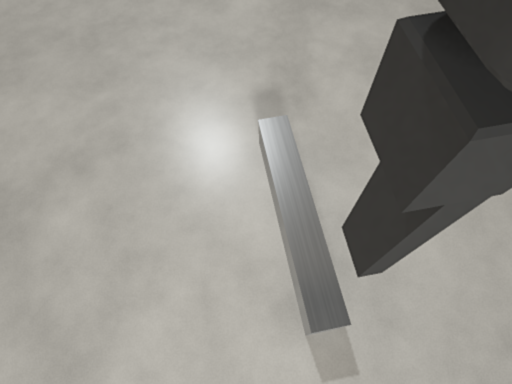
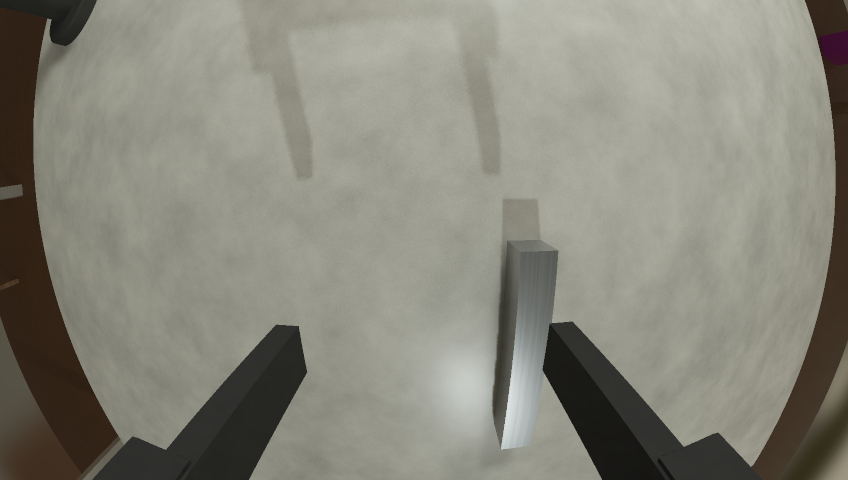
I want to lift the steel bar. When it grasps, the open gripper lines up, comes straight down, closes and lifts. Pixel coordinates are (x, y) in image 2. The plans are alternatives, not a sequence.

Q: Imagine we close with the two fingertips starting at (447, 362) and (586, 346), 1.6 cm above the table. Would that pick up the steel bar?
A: Yes.

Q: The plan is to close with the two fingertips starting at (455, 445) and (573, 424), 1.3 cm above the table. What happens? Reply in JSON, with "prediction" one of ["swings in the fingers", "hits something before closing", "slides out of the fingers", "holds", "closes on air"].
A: {"prediction": "swings in the fingers"}

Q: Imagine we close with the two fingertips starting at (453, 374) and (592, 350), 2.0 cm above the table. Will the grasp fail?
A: No

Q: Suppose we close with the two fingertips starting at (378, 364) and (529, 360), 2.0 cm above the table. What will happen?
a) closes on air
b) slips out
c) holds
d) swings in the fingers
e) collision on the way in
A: e

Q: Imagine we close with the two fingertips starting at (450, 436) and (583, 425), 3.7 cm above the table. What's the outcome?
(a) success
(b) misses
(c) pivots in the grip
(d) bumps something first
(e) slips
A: b

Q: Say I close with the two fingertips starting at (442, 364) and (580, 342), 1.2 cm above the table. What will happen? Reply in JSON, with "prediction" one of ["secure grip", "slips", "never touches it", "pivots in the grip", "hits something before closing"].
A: {"prediction": "secure grip"}

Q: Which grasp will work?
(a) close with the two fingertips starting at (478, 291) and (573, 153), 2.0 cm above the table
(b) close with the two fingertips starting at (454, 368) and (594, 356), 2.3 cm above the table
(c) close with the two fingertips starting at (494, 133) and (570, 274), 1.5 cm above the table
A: (b)

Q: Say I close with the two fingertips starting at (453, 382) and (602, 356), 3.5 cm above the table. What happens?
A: The fingers miss it, and close on air.
